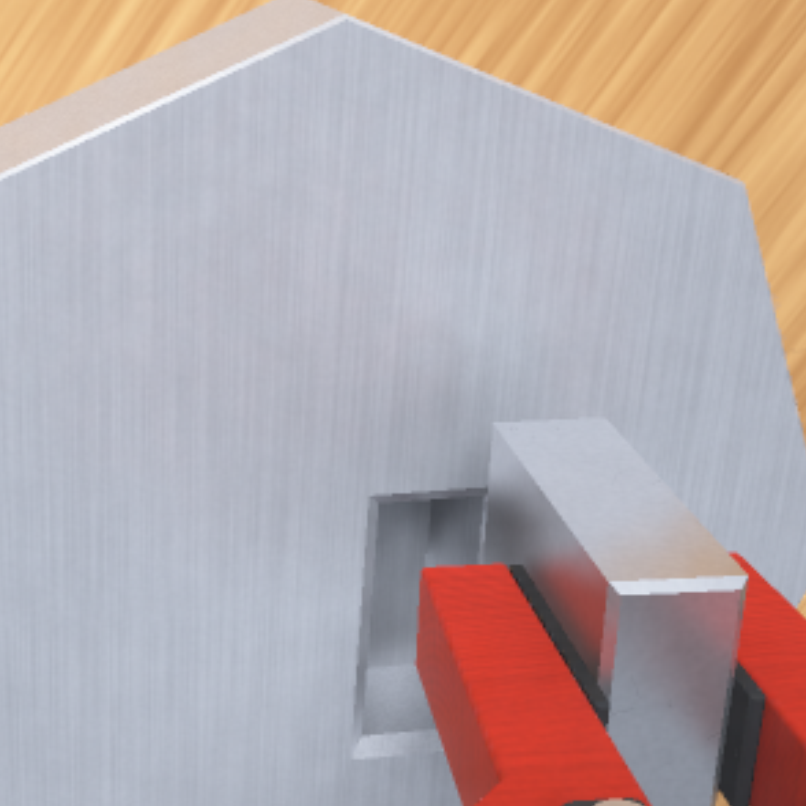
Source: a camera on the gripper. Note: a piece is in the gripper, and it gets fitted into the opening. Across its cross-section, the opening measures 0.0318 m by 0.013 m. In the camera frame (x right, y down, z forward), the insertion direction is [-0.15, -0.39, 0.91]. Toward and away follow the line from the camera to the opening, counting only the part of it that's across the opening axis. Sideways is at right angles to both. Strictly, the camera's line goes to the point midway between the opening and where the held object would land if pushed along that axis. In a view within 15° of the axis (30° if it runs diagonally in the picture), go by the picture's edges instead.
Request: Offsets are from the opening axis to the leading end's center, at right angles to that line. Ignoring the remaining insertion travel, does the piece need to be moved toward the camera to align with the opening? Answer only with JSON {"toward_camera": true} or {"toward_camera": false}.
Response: {"toward_camera": false}

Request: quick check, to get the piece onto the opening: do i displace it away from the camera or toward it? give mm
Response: away from the camera, 6 mm

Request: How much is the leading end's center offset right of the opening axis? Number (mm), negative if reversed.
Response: 15

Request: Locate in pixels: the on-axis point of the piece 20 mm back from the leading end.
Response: (593, 632)

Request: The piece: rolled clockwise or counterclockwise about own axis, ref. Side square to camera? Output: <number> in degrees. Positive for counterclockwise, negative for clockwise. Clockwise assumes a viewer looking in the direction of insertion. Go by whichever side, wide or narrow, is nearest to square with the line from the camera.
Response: -33

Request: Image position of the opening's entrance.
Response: (427, 627)

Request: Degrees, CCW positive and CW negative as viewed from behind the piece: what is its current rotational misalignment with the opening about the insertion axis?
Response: 2°

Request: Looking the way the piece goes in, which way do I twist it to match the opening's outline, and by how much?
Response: Clockwise, 2°

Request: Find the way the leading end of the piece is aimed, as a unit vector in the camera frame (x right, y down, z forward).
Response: [-0.02, -0.40, 0.92]

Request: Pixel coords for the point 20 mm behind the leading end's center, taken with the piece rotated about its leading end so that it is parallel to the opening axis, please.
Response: (618, 631)

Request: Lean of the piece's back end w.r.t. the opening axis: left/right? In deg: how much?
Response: 6 degrees left

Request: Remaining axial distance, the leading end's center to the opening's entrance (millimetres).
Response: 9 mm

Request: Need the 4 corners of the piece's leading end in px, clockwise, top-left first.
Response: (498, 427), (593, 422), (570, 657), (481, 661)

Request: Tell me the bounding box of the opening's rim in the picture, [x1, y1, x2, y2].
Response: [367, 502, 491, 744]

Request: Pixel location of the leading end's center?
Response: (535, 545)

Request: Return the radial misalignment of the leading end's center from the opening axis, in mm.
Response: 17
